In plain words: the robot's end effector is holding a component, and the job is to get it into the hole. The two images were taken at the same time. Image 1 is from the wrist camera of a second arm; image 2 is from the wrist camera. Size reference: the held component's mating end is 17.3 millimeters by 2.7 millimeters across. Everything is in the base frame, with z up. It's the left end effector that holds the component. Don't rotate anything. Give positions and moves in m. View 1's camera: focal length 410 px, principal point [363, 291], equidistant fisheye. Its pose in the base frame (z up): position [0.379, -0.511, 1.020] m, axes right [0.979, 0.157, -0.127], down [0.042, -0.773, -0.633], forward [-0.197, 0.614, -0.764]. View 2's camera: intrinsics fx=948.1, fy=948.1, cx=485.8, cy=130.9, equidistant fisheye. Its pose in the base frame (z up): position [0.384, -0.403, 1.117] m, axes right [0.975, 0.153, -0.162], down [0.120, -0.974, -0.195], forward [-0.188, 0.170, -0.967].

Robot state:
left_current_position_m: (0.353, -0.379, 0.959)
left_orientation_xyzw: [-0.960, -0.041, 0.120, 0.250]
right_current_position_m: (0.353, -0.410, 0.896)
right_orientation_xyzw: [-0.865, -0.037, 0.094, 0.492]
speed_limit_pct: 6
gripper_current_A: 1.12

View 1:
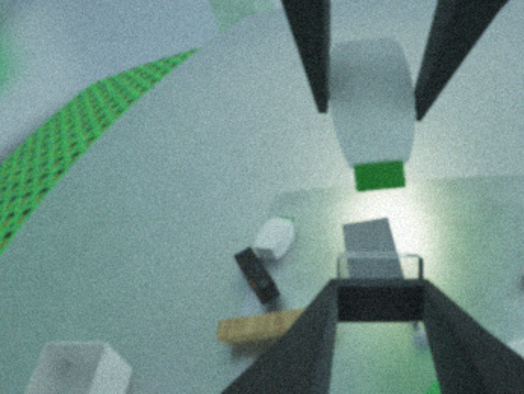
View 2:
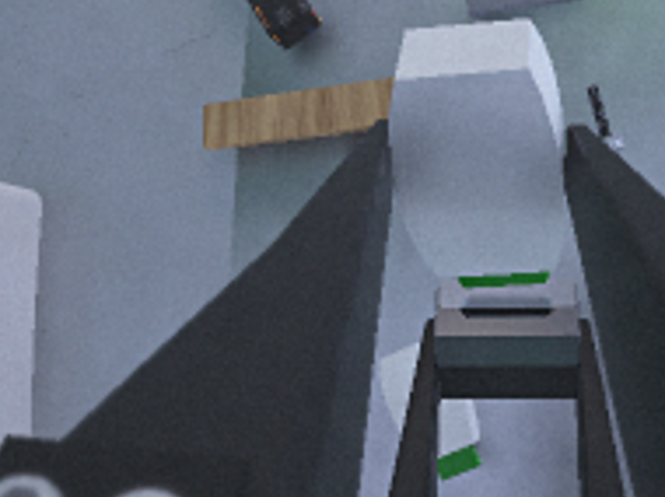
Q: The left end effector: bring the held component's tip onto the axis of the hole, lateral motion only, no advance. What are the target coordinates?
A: (0.350, -0.369, 0.951)
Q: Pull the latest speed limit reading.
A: 6%
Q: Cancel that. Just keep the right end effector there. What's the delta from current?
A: (0.000, 0.000, 0.000)
